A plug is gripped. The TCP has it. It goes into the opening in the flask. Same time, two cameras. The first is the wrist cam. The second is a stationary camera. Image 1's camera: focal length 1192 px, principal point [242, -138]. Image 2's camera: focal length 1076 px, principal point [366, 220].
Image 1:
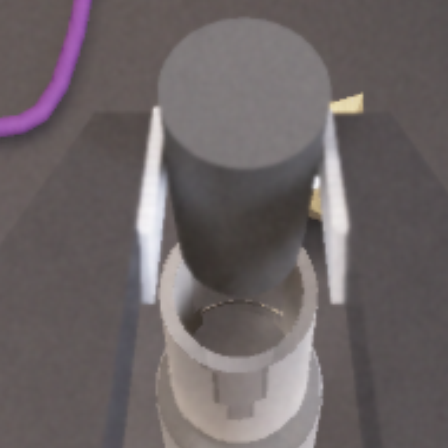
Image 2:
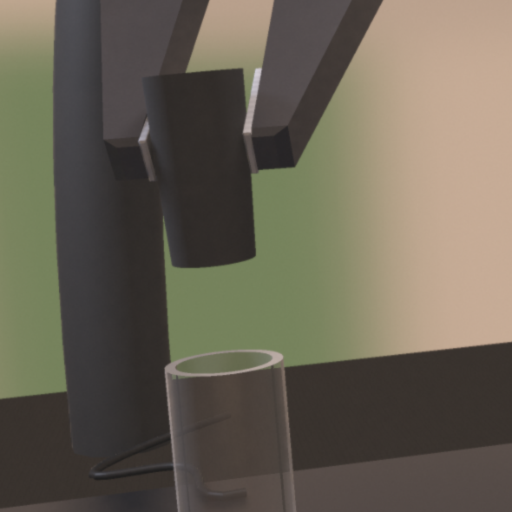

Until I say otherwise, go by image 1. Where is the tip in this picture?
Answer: [240, 236]
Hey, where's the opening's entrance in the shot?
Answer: [238, 290]
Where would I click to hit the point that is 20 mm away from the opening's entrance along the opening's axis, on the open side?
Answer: [238, 238]
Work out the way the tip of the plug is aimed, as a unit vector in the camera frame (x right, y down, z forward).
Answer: [-0.01, 0.68, 0.74]
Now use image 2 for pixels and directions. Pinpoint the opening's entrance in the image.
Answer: [224, 362]
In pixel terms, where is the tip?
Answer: [214, 259]
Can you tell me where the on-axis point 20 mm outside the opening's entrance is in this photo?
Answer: [215, 266]
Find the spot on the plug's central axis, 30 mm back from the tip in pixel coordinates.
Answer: [197, 112]
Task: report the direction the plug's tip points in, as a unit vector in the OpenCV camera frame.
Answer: [0.09, 0.99, 0.13]
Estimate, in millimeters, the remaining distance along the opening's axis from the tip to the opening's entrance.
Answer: 21.3 mm
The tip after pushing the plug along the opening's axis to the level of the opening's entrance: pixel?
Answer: [223, 362]
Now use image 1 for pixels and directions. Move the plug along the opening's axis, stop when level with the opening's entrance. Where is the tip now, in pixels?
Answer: [240, 291]
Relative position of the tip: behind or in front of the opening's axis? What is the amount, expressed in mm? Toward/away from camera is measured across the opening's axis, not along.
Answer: in front, 0.2 mm
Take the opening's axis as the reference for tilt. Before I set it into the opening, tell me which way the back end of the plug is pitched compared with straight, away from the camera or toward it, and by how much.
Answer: Away from the camera by 3°
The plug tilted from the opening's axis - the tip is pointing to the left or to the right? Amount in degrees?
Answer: left, 1 degree
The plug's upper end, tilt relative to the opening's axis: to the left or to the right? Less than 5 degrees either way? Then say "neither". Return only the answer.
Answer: neither
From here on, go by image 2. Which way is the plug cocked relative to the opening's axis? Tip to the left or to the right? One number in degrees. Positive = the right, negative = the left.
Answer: 1
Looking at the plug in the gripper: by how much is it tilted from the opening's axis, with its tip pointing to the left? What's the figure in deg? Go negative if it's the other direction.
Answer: -1
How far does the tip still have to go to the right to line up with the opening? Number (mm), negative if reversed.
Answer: 0.2
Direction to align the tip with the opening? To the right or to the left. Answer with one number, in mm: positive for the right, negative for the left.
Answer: 0.2
